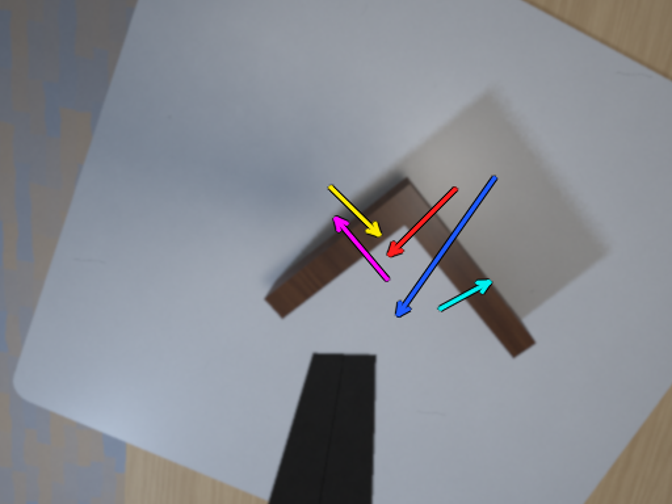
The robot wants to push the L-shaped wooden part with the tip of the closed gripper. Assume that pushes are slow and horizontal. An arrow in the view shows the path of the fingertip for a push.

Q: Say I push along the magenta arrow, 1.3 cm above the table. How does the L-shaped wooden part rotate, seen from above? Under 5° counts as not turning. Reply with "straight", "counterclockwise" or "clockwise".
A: clockwise
